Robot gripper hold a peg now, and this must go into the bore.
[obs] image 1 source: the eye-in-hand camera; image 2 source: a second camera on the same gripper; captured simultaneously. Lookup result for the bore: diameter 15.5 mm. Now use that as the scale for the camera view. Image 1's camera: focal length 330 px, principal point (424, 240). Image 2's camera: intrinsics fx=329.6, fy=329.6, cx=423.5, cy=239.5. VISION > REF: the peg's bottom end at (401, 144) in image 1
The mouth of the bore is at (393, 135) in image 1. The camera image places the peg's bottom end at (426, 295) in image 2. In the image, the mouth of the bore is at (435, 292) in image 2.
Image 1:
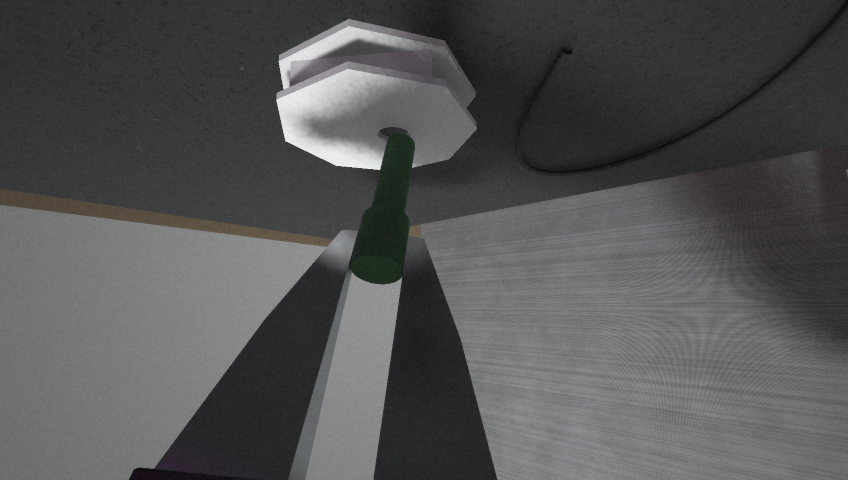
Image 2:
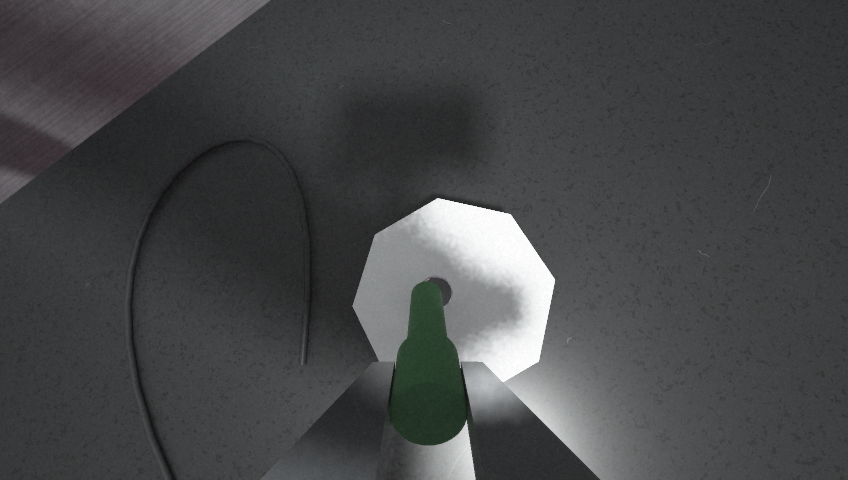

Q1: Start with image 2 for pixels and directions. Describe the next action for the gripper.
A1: Swing the peg's rear end 6° left and 27° up in the image, pivoting on its tip. Shift the peg 4.0 mm right and 1.6 mm up in the image. Then push it straight in.
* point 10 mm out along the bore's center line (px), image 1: (393, 153)
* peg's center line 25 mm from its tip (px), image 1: (394, 178)
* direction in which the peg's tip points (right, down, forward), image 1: [0.08, -0.80, 0.60]
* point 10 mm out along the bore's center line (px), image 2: (433, 291)
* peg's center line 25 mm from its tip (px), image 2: (426, 320)
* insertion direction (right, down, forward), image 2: [0.12, 0.22, 0.97]
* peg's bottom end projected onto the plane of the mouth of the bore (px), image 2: (427, 295)
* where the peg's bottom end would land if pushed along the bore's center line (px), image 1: (400, 133)

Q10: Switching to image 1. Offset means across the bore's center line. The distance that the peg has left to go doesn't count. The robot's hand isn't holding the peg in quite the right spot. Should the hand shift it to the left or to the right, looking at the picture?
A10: It should shift it to the left.
